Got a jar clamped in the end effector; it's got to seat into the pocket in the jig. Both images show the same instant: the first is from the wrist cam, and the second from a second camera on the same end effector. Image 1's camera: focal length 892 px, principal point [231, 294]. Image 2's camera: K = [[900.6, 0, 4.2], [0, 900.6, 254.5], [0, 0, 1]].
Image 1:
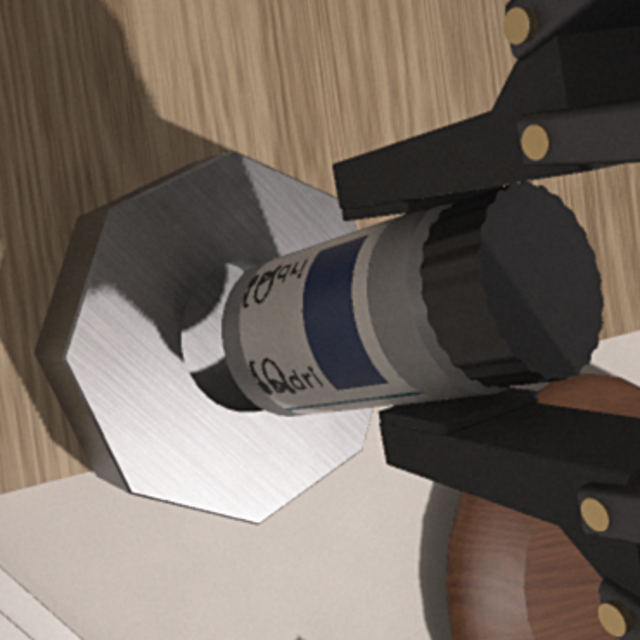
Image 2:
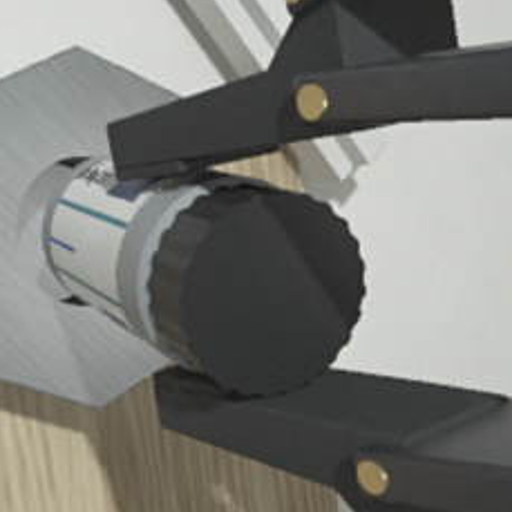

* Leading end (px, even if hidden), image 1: [279, 339]
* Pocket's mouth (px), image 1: [251, 335]
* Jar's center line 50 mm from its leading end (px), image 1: [453, 299]
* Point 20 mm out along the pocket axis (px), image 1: [295, 338]
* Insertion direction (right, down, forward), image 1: [-0.46, 0.01, 0.89]
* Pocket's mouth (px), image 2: [84, 231]
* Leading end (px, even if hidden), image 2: [111, 228]
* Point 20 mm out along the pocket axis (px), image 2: [128, 229]
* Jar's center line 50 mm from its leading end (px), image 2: [216, 271]
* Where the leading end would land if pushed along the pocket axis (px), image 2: [83, 229]
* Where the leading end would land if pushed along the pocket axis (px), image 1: [251, 337]
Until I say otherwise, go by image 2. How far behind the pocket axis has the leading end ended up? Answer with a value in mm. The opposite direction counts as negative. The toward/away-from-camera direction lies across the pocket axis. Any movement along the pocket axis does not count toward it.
-0.1
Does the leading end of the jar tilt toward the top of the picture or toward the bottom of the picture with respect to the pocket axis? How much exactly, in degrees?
Up, 10°
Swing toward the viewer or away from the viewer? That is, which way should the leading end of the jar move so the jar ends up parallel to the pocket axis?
Toward
